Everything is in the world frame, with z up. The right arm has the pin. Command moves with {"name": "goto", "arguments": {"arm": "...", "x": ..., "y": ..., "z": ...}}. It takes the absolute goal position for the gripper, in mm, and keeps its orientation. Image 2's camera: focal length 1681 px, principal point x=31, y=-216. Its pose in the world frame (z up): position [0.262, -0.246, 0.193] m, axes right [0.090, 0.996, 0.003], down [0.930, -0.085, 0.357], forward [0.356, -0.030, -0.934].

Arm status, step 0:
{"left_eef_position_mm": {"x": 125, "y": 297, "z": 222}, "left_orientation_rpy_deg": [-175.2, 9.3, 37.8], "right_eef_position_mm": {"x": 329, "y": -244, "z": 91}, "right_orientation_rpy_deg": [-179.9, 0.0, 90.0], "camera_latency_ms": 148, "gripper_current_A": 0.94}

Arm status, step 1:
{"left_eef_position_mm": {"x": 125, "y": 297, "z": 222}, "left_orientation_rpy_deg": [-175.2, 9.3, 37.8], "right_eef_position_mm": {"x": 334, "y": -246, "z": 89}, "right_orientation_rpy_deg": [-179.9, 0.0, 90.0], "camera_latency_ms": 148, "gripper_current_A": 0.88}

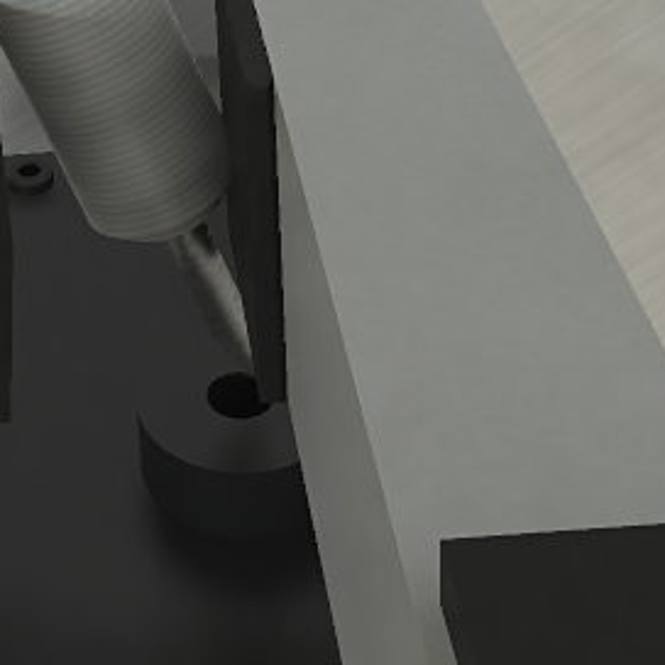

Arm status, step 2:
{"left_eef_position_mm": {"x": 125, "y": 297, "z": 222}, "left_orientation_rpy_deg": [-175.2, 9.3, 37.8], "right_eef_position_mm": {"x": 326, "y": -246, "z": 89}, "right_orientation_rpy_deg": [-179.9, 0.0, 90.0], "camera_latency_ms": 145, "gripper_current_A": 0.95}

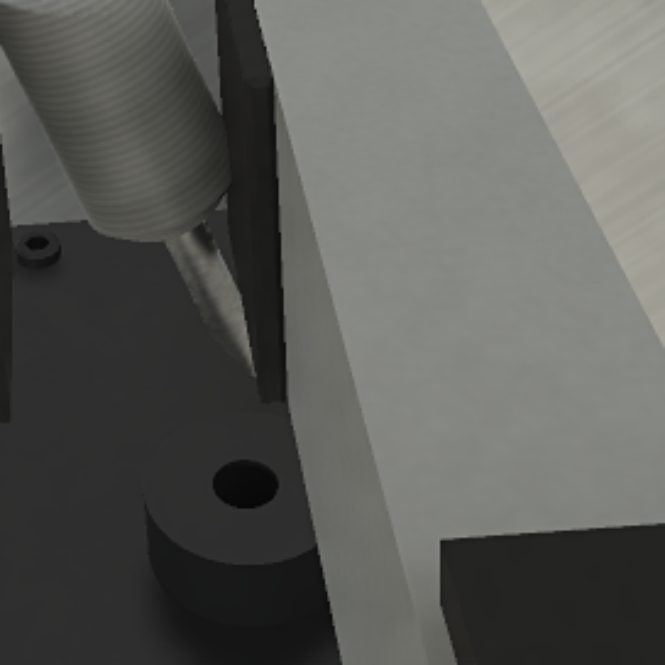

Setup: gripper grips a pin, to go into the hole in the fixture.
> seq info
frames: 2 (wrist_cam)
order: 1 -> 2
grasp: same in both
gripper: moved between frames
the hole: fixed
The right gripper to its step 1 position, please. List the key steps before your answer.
Now at {"x": 326, "y": -246, "z": 89}
Move by {"x": 8, "y": 0, "z": 0}
x: 326 + 8 = 334
y: -246 + 0 = -246
z: 89 + 0 = 89
Final answer: {"name": "goto", "arguments": {"arm": "right", "x": 334, "y": -246, "z": 89}}
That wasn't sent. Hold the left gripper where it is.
{"name": "goto", "arguments": {"arm": "left", "x": 125, "y": 297, "z": 222}}
